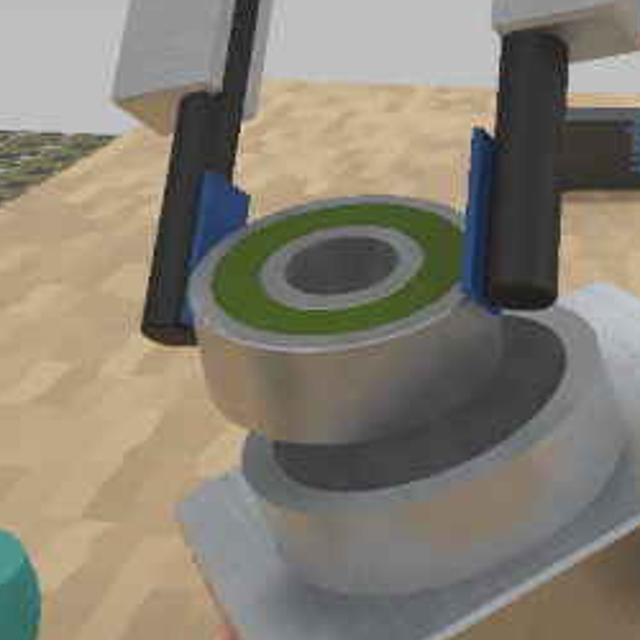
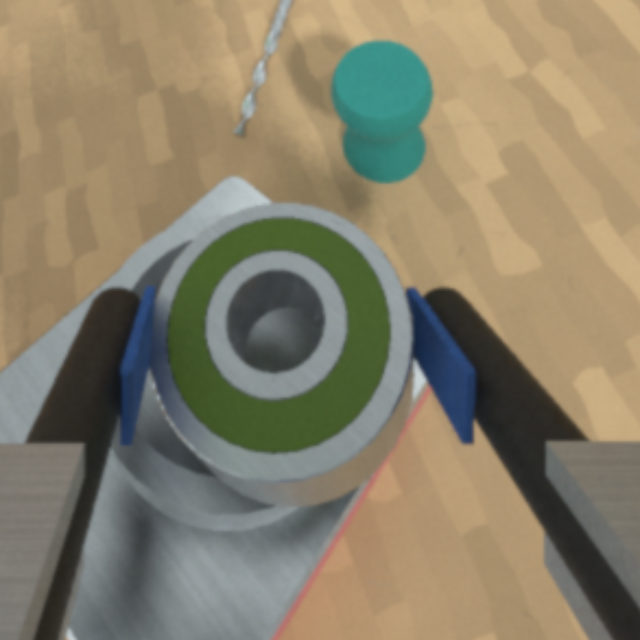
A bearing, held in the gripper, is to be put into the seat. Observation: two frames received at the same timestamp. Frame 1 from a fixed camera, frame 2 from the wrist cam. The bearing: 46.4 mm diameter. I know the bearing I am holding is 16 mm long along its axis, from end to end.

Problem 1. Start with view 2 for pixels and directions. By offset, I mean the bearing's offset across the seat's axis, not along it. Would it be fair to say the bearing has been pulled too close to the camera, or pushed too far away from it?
pulled

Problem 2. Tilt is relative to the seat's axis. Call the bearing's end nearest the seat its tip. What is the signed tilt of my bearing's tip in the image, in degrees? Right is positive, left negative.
13°

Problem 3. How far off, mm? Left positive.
-12.3 mm

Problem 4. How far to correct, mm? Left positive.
12.3 mm
